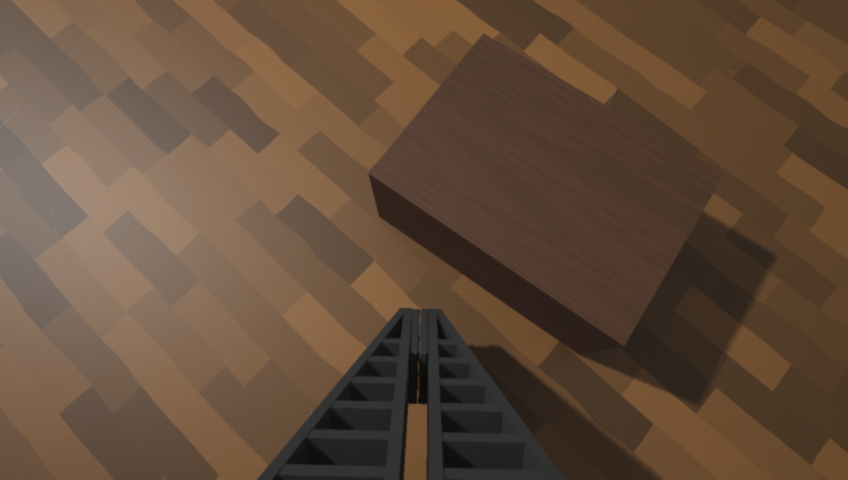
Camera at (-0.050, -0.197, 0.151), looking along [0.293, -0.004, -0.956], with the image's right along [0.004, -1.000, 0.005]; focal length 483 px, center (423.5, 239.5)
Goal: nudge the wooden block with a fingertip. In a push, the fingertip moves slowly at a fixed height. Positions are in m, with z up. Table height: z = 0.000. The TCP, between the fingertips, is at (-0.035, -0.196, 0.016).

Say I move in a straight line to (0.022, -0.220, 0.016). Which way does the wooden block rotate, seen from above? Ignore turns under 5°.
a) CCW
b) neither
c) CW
c

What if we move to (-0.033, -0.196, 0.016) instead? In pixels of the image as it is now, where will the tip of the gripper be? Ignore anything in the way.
(419, 323)
